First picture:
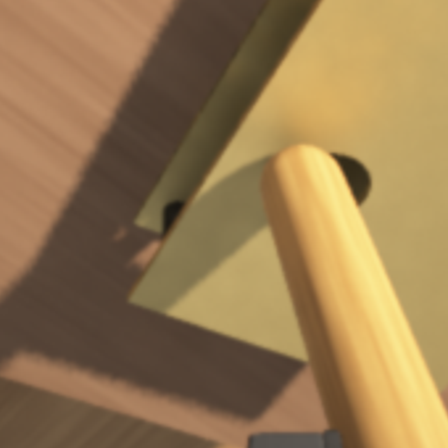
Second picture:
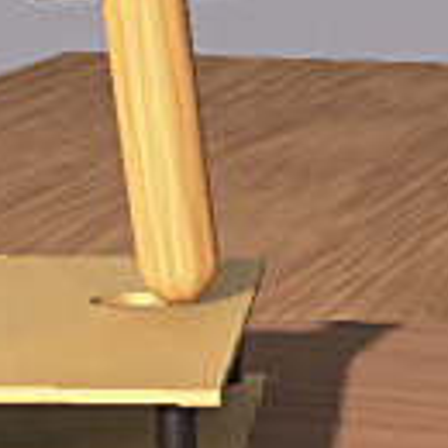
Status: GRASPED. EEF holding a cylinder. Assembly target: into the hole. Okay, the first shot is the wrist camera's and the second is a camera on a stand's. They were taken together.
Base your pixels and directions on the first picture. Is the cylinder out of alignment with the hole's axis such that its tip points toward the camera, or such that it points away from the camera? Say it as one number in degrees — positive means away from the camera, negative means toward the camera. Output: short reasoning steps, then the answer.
Tip at (292,160)
30 mm back along its center line: (360,349)
If it were straight, that would be at (325,349)
The difference has a component of 7.2 px away from the camera
At about 6.47 px/mm, that's 7.2 / 6.47 = 1.1 mm
Its tail end leans asin(1.1 / 30) = 2° that way, so its tip points toward the camera
Answer: -2
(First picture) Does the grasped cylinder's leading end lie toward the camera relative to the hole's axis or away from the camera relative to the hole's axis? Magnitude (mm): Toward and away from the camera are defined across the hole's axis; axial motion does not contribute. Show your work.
The first picture: tip at (292,160), hole at (329,186)
The second picture: tip at (183,301), hole at (133,300)
Let g be the gap along the axis, d the offset away from the first picture's camera, and s the offset to the right in the first picture
s ≈ -4.2 mm
In the first picture it looks -4.2 mm out along the axis: 0.67 g + 0.74 d + 0.02 s = -4.2
In the second picture it looks -0.2 mm out along the axis: 0.98 g + 0.15 d - 0.1 s = -0.2
Solving: g = 0.3 mm, d = -5.8 mm
Answer: 5.8 mm toward
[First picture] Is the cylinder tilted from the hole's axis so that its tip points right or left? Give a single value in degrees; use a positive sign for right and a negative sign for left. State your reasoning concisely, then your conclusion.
Tip at (292,160)
30 mm back along its center line: (360,349)
If it were straight, that would be at (325,349)
The difference has a component of 34.6 px right
At about 9.79 px/mm, that's 34.6 / 9.79 = 3.5 mm
Its tail end leans asin(3.5 / 30) = 7° that way, so its tip points left
Answer: -7
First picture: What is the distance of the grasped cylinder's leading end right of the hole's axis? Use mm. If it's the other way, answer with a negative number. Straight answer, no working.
-4.2
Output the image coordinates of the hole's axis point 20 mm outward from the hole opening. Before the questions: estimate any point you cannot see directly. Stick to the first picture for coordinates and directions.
(355,301)
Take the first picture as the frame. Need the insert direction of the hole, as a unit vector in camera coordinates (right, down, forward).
[0.00, -0.50, 0.87]
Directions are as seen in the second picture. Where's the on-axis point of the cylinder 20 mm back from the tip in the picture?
(164,150)
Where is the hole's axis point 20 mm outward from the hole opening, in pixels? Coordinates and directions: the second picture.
(130,147)
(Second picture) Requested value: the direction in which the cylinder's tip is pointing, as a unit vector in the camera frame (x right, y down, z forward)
[0.11, 0.91, 0.41]
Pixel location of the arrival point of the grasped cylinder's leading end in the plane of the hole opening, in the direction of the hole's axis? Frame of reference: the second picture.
(183,303)
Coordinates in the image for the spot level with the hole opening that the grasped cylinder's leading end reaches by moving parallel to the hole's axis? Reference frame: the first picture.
(291,159)
